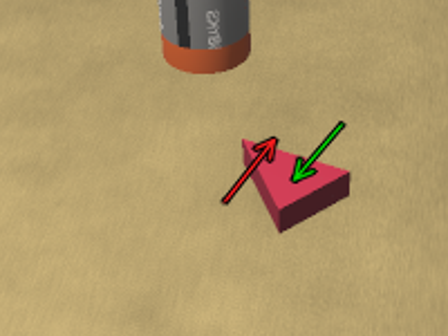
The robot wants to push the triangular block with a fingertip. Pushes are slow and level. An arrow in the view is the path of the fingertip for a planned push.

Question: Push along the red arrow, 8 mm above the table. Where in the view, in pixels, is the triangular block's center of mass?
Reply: [290, 184]

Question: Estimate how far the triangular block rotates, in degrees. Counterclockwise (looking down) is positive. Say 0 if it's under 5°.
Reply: -31
